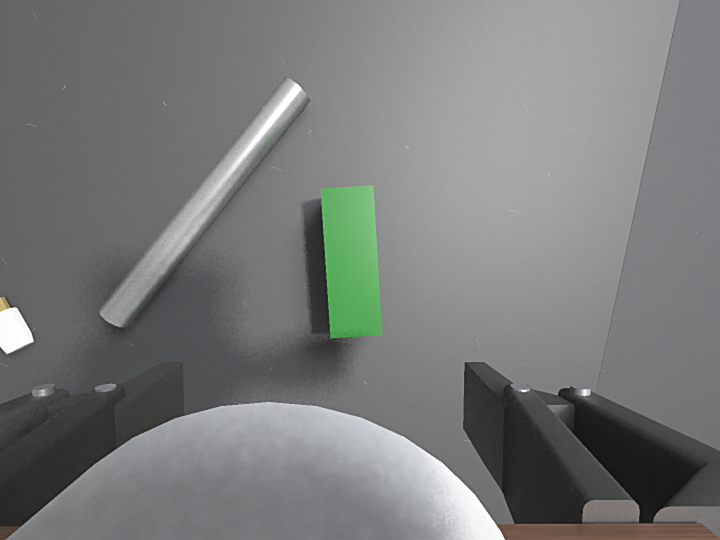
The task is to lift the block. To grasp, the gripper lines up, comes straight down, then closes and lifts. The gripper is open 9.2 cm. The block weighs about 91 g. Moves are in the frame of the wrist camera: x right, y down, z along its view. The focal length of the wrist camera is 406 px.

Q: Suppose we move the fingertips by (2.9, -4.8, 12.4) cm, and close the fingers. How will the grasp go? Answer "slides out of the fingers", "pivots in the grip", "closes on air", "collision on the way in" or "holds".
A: holds

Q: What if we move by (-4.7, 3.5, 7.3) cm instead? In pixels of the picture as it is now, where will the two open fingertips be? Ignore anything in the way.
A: (153, 420) and (334, 420)

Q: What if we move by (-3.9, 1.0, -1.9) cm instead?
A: (14, 454) and (343, 453)
